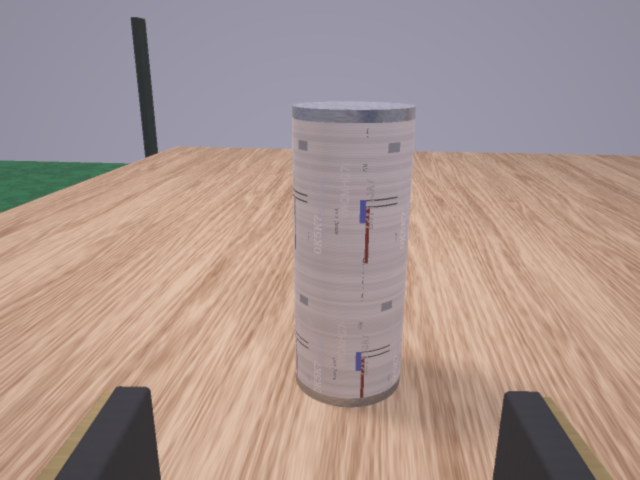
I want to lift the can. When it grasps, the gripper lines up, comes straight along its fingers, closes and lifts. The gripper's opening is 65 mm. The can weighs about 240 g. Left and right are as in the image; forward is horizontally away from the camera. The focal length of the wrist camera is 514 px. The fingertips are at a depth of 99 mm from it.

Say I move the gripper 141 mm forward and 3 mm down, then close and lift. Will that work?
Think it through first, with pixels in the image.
Open fingertips: [250, 234] and [393, 235]
Their height above the table: 77 mm
Way in: a finger hits the can at [398, 218].
Answer: No

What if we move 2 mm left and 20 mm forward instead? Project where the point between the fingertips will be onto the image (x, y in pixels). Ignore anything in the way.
[314, 382]

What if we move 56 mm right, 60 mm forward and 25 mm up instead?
[519, 228]

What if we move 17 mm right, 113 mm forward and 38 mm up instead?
[367, 152]

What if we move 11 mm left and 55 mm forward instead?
[285, 312]

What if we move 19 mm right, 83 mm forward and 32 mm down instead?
[375, 357]

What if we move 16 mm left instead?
[244, 442]
